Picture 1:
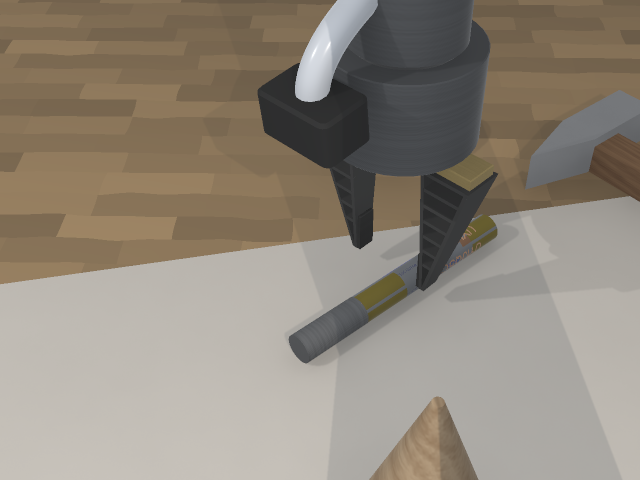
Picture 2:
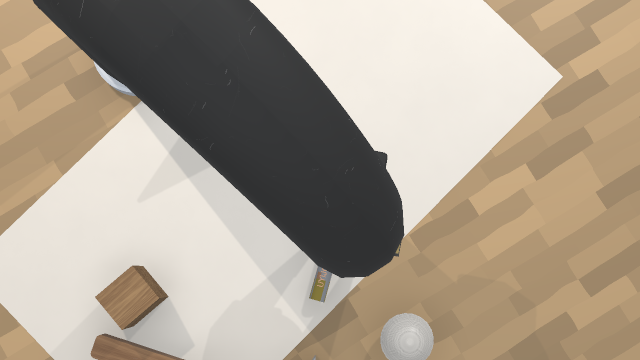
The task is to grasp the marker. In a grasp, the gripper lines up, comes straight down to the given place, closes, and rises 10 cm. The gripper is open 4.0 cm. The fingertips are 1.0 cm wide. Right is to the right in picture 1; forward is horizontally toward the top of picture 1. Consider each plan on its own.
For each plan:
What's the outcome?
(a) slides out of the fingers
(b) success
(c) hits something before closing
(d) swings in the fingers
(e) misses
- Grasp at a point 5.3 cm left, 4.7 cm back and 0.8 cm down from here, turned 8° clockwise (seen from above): b
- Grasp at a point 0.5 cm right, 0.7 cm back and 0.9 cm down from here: b
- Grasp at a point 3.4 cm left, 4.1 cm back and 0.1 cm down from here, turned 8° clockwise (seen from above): a
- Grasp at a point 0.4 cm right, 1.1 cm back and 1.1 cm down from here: b
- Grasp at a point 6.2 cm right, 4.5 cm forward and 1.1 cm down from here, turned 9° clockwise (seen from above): e
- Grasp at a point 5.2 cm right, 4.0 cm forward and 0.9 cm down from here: b
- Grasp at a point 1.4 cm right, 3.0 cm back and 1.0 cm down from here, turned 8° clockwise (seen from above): c
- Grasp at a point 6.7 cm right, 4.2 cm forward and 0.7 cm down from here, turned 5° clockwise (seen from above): e
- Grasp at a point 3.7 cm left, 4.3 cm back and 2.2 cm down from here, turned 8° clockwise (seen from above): c
